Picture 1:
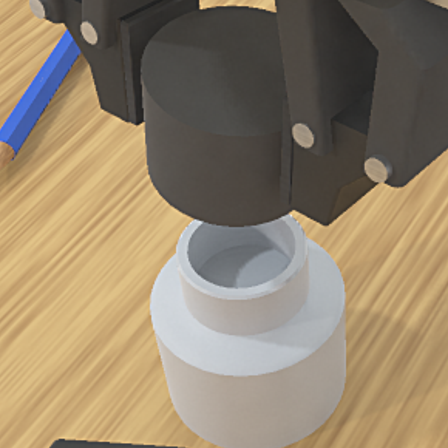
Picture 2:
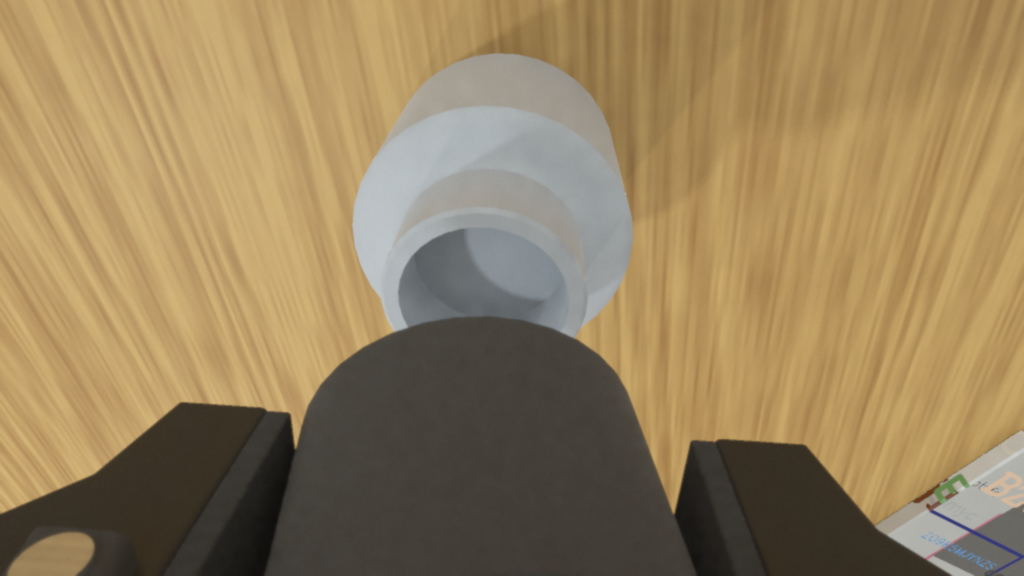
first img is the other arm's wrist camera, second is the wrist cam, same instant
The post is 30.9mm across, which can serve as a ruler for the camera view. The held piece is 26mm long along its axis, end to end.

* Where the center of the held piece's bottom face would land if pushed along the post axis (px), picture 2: (490, 303)
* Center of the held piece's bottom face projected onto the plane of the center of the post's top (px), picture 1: (244, 248)
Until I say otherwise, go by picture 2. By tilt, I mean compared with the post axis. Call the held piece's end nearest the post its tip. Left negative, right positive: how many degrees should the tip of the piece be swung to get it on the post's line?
8°
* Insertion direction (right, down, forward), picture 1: [0.03, 0.69, 0.73]
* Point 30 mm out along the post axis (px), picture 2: (459, 463)
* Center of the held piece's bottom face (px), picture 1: (234, 160)
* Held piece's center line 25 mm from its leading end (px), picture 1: (238, 71)
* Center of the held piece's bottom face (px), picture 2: (471, 447)
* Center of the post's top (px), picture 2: (483, 302)
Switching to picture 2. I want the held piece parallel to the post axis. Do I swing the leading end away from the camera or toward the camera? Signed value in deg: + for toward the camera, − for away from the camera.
1
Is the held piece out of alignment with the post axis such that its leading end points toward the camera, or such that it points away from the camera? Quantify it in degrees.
Away, 1°
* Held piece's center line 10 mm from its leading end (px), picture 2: (476, 526)
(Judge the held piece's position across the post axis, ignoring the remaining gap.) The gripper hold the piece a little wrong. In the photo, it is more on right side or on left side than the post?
Right side
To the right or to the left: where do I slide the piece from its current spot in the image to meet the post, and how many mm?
To the left, 1 mm
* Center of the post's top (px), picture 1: (241, 246)
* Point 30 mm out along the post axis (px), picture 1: (229, 150)
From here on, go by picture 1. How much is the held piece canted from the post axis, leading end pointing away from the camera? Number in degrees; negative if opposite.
6
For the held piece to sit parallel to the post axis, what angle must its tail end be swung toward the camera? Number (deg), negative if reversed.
-6
